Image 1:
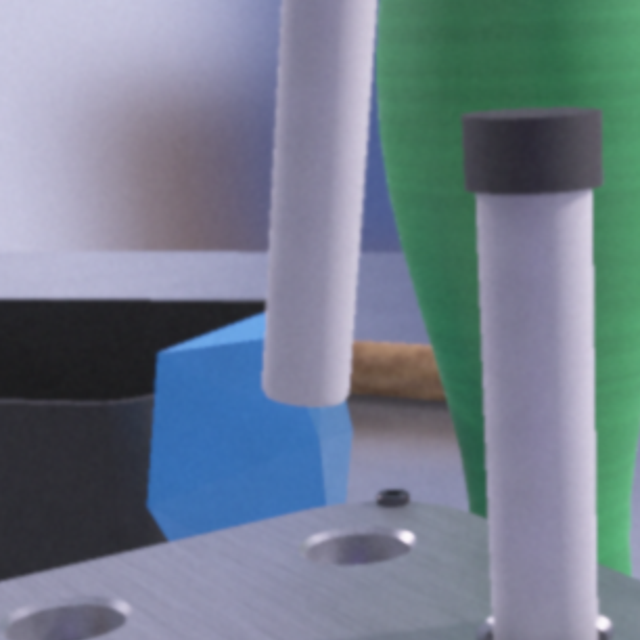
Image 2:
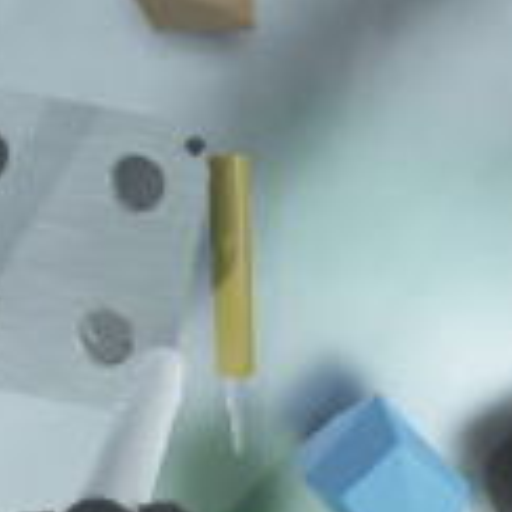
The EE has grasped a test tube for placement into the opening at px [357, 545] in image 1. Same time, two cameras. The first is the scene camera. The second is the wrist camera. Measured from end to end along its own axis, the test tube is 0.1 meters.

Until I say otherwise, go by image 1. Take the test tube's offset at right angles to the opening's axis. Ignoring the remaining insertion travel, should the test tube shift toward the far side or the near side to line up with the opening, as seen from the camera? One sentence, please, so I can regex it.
It should shift toward the near side.

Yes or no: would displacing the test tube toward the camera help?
Yes

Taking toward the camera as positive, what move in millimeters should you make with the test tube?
14.7 mm

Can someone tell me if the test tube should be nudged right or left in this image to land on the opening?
It should be nudged right.

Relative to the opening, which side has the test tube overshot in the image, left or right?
Left

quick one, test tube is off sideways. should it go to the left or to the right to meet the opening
to the right

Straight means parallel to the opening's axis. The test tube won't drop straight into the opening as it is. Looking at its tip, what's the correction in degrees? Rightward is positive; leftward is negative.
+8°
